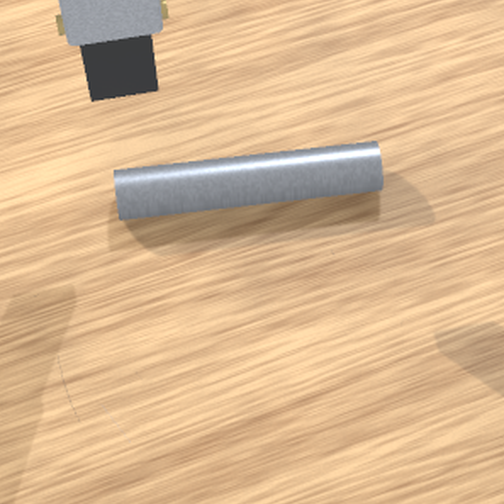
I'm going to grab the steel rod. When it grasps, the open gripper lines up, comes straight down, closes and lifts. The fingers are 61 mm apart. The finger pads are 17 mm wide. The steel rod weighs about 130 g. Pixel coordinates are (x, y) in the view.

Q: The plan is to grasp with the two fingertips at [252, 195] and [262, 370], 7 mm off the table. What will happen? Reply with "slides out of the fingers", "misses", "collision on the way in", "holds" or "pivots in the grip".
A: collision on the way in
